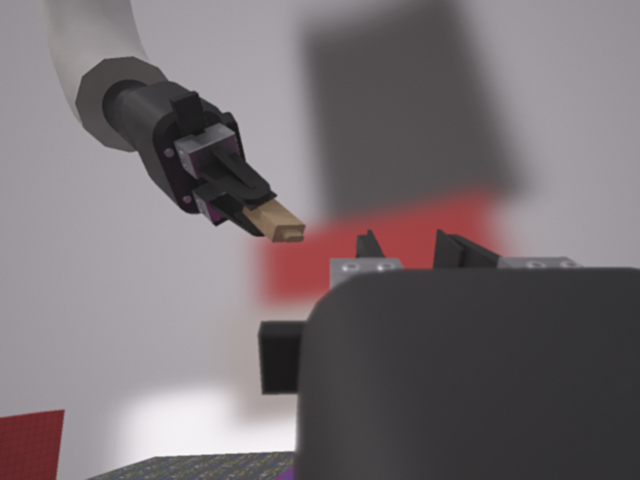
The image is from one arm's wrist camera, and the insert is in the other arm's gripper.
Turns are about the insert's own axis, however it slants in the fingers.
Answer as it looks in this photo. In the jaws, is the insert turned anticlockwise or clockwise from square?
Clockwise
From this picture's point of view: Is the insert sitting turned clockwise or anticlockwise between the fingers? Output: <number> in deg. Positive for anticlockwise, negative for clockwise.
-28
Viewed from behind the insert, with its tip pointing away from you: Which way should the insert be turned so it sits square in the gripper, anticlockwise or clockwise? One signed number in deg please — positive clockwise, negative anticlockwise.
28
